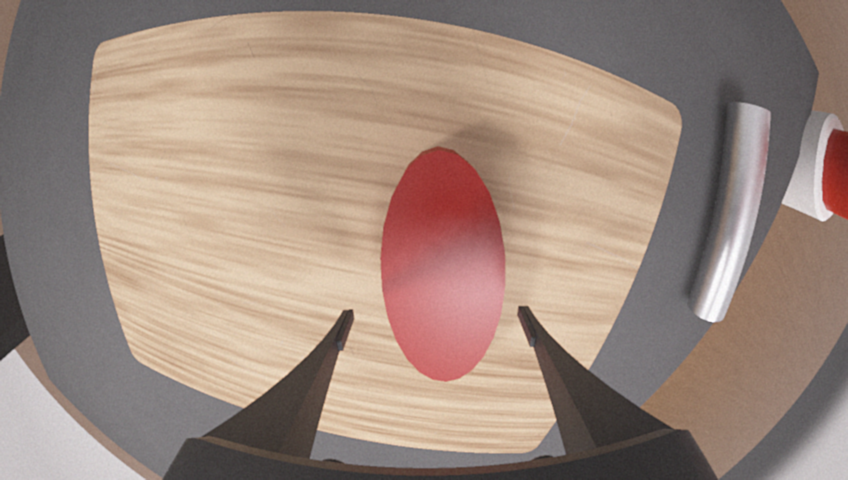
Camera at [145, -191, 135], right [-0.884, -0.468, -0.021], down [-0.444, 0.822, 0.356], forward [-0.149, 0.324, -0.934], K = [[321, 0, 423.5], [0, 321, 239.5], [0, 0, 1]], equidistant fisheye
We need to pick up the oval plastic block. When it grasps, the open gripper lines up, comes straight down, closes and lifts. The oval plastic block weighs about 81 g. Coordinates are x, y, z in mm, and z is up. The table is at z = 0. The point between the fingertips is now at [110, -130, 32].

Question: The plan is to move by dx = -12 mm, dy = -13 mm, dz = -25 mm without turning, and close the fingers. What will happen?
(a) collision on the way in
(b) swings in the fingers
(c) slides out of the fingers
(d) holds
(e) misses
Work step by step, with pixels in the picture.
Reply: Open fingertips: [400, 272] and [539, 268]
Their height above the table: 6 mm
Way in: a finger hits the oval plastic block at [396, 291].
Answer: a
